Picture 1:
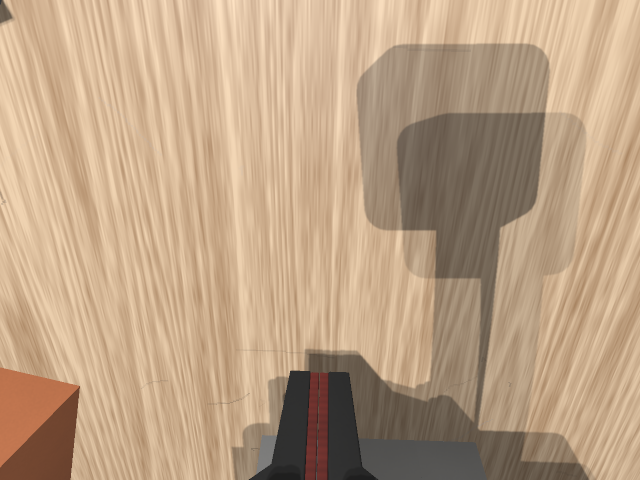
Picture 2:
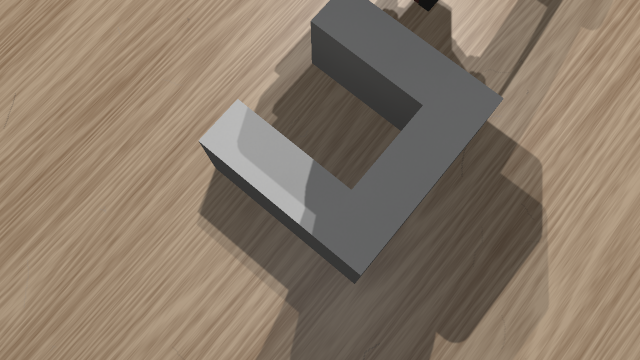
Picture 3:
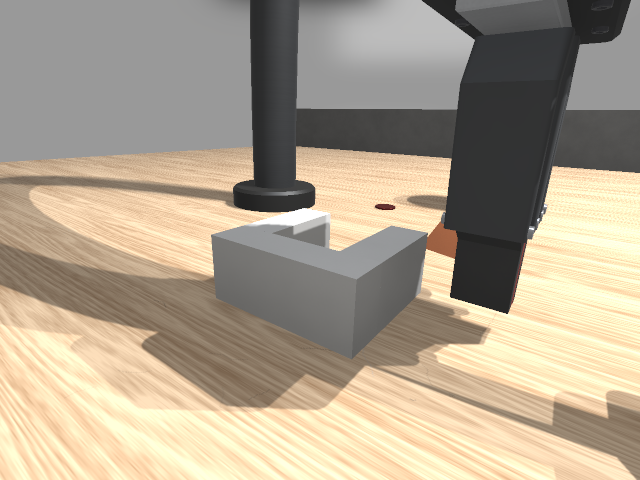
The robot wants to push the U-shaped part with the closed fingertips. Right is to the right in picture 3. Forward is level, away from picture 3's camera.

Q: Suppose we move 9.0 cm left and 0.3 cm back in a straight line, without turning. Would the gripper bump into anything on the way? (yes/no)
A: yes
